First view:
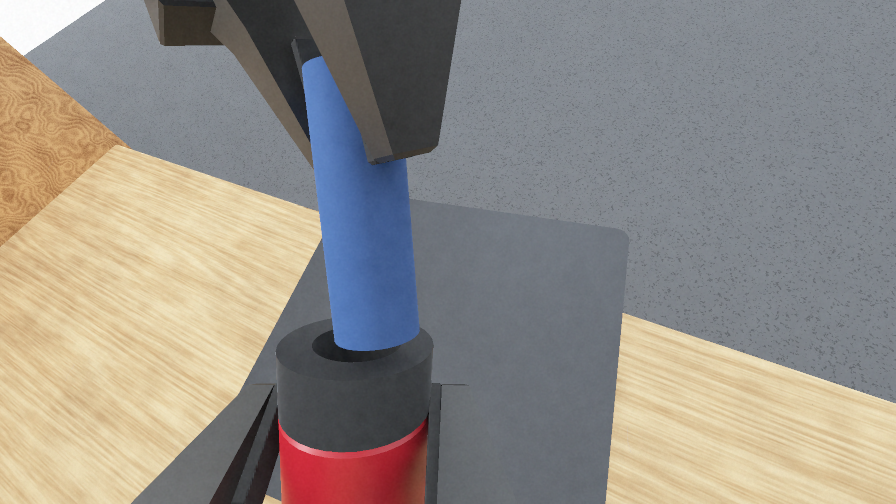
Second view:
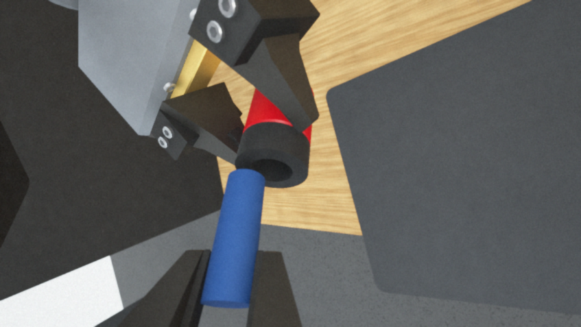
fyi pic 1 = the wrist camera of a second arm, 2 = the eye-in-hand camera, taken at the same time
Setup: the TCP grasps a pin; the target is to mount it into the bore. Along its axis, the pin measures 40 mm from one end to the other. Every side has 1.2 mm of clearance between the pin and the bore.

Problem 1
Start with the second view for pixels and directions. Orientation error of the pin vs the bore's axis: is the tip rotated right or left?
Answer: Left
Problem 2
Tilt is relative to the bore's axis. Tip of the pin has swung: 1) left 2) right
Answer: 1
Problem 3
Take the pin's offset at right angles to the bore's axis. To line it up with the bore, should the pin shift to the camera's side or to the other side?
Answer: the camera's side
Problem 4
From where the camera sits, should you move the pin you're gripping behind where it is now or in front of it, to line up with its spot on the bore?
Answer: In front
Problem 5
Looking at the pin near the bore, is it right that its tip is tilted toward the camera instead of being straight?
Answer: No
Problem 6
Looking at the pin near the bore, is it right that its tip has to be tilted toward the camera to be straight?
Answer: Yes
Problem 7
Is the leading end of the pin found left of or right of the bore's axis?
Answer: Left
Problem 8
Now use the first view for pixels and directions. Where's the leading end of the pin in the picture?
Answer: [377, 333]
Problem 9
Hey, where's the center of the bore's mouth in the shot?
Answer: [358, 341]
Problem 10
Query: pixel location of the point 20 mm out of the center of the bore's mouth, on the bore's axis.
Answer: [358, 233]
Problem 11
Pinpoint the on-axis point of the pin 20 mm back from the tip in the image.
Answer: [365, 209]
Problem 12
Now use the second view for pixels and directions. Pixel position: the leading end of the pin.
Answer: [246, 180]
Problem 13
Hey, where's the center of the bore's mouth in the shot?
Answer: [271, 171]
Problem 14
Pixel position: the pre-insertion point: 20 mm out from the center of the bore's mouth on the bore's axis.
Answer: [262, 222]
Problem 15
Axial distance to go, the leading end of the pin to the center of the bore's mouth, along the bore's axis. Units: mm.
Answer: 4.8 mm
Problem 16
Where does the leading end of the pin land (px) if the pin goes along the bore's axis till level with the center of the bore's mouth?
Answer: [249, 169]
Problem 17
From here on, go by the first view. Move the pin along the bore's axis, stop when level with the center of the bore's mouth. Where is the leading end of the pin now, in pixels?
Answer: [377, 360]
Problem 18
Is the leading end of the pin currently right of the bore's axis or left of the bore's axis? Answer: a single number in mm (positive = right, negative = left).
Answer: 3.3
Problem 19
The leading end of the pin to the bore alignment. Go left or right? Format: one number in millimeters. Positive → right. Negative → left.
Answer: -3.3
